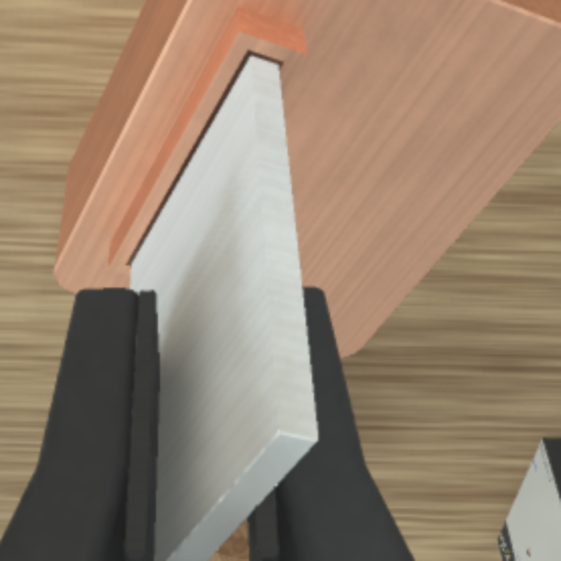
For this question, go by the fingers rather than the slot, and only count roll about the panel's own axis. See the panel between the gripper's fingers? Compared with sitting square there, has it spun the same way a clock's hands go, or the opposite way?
It has spun the same way as a clock's hands, by 23°.
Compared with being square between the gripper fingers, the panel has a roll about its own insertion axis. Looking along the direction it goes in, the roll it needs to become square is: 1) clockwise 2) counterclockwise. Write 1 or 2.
2
